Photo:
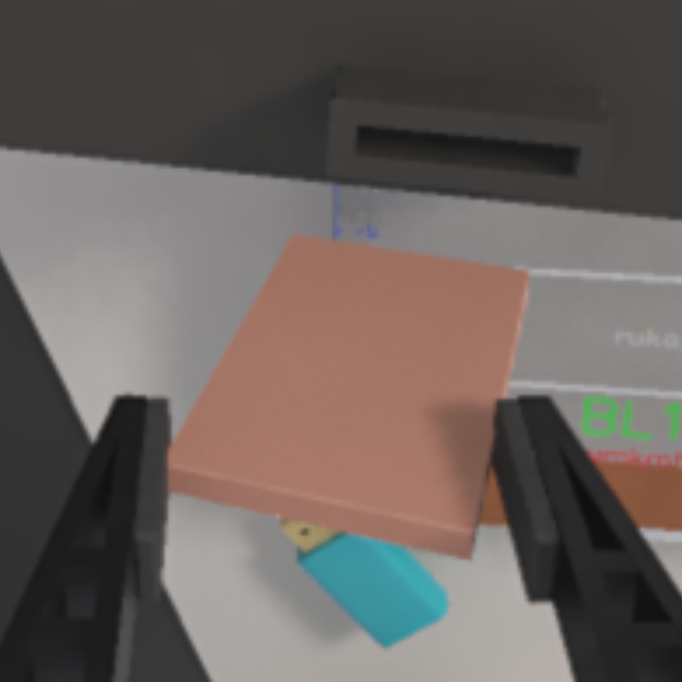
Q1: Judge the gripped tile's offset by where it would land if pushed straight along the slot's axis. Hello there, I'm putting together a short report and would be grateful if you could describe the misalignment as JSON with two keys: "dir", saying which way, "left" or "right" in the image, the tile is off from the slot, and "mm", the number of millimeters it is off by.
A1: {"dir": "left", "mm": 6.8}
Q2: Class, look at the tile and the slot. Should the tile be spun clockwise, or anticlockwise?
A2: clockwise
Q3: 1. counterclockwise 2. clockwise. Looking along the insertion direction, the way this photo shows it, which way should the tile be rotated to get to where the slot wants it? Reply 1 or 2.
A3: 2
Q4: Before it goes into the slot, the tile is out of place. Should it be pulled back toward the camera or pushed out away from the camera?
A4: Pulled back
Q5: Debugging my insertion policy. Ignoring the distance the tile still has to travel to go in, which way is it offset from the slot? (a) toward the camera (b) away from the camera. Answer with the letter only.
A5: b
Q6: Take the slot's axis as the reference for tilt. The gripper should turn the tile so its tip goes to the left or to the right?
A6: So the tip goes to the left.
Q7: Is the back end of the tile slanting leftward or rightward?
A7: It slants leftward.
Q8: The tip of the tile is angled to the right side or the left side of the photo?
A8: It is angled to the right side.
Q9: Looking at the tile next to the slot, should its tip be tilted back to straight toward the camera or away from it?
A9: Its tip should be tilted back toward the camera.
